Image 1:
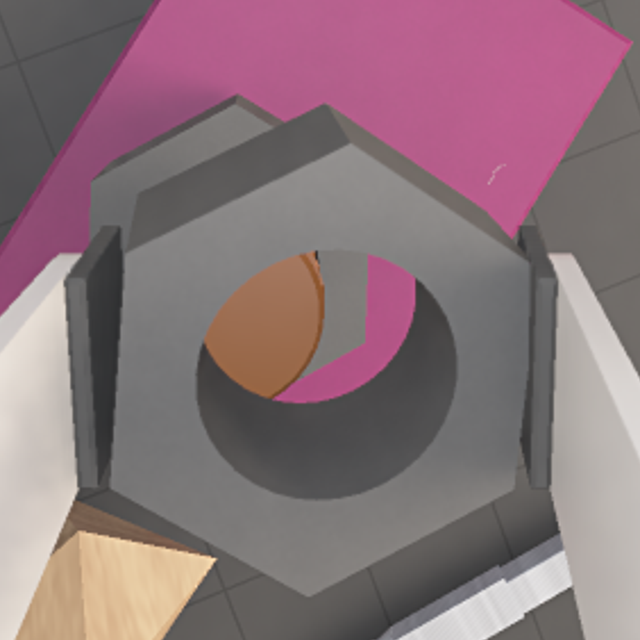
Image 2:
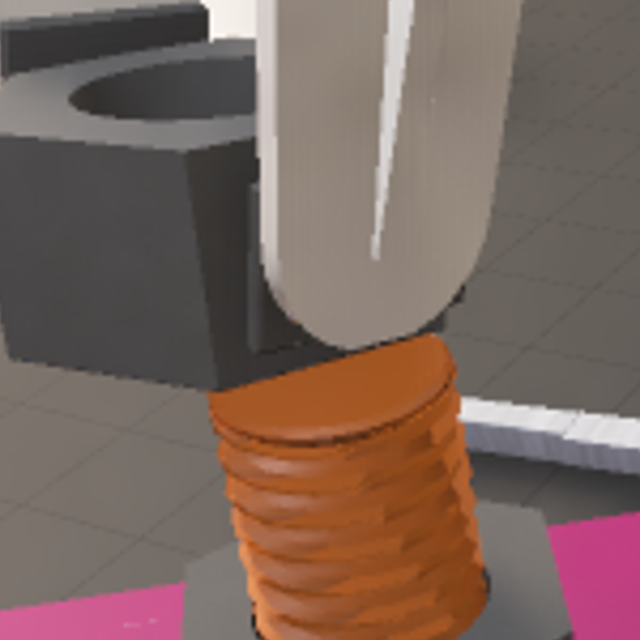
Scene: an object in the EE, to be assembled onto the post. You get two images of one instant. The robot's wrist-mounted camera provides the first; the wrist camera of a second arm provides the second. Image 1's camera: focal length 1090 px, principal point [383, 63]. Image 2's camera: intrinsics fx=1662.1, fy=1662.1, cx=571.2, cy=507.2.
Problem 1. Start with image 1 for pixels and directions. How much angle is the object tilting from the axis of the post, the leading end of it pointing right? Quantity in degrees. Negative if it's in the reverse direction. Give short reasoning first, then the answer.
Leading end at [307, 298]
20 mm back along its center line: [328, 375]
If it were straight, that would be at [317, 354]
The difference has a component of 10.8 px right
At about 10.72 px/mm, that's 10.8 / 10.72 = 1.0 mm
Its back end leans asin(1.0 / 20) = 3° that way, so its leading end points left
So: -3
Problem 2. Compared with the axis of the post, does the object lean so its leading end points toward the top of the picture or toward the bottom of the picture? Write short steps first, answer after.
Leading end at [307, 298]
20 mm back along its center line: [328, 375]
If it were straight, that would be at [317, 354]
The difference has a component of 21.8 px toward the bottom of the picture
At about 10.6 px/mm, that's 21.8 / 10.6 = 2.1 mm
Its back end leans asin(2.1 / 20) = 6° that way, so its leading end points toward the top of the picture
So: up
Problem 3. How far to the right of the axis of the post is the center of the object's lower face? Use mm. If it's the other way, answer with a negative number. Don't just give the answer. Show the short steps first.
Leading end at [307, 298], post at [224, 315]
Gap along the axis ≈ 5.1 mm
Pushed straight on, it lands at [305, 287]
Its miss has a component of 81.0 px right
Scale that way ≈ 8.71 px/mm
Offset = 81.0 / 8.71 = 9.3 mm
So: 9.3
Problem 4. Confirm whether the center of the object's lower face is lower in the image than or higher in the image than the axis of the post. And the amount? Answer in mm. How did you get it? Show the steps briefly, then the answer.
Leading end at [307, 298], post at [224, 315]
Gap along the axis ≈ 5.1 mm
Pushed straight on, it lands at [305, 287]
Its miss has a component of 26.2 px toward the top of the picture
Scale that way ≈ 8.59 px/mm
Offset = 26.2 / 8.59 = 3.1 mm
So: higher, 3.1 mm
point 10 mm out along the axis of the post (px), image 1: [222, 341]
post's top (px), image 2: [329, 369]
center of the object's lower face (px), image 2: [239, 303]
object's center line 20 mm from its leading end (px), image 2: [210, 90]
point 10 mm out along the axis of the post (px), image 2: [311, 271]
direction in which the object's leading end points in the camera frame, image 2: [0.04, 0.89, 0.46]
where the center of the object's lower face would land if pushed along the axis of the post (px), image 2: [249, 350]
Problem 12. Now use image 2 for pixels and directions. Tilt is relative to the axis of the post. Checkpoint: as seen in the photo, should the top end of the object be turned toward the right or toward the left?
left
